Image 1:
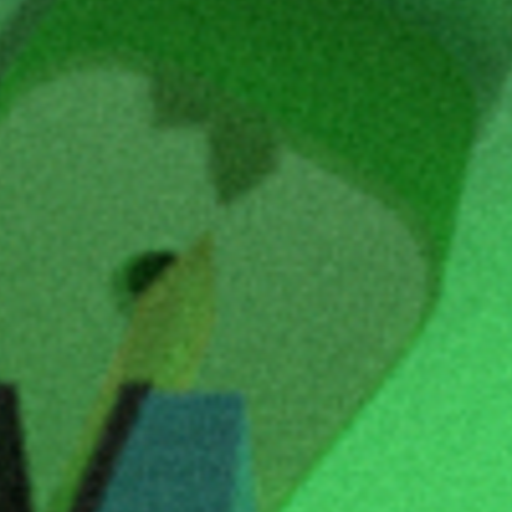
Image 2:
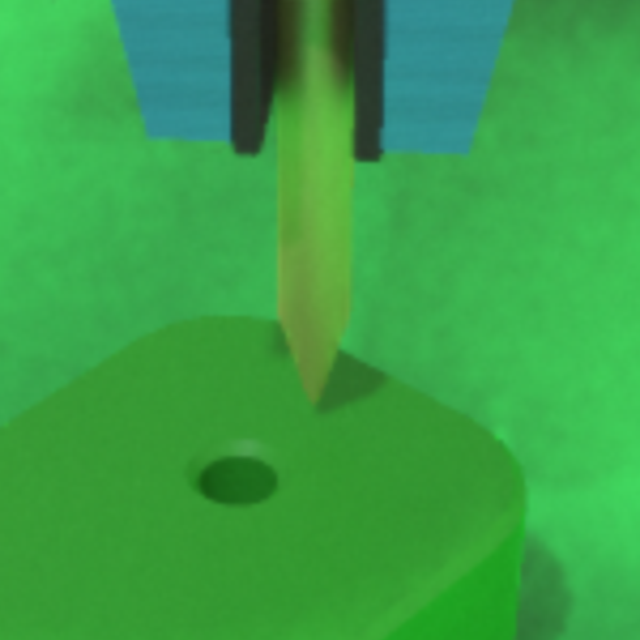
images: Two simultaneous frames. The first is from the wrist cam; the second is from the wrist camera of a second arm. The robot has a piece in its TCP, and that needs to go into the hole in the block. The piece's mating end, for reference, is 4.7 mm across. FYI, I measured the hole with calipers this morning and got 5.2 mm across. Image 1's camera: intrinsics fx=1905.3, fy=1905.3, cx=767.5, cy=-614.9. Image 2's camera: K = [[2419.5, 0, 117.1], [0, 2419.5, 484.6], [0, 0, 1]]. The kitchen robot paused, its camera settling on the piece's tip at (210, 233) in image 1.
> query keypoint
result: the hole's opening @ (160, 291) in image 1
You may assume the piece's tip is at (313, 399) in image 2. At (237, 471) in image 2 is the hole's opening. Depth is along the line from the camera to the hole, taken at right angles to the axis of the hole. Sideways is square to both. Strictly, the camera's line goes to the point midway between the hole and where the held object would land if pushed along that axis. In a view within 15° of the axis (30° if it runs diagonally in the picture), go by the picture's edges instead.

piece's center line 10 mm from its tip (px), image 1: (161, 349)
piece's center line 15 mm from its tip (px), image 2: (314, 206)
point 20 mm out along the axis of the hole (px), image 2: (234, 214)
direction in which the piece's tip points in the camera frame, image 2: [0.05, 0.78, 0.62]
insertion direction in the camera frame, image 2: [0.04, 0.76, 0.64]
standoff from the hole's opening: 2 mm
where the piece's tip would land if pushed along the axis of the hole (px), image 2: (313, 419)
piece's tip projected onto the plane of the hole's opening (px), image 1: (218, 215)
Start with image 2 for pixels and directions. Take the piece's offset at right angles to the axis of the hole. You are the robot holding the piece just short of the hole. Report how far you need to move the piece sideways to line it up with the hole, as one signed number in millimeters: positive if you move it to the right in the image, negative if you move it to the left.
-5 mm
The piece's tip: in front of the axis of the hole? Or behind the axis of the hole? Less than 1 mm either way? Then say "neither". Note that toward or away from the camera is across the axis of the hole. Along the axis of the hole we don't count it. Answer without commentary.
behind
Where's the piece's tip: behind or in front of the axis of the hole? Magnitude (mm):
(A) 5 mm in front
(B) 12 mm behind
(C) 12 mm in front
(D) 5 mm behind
D
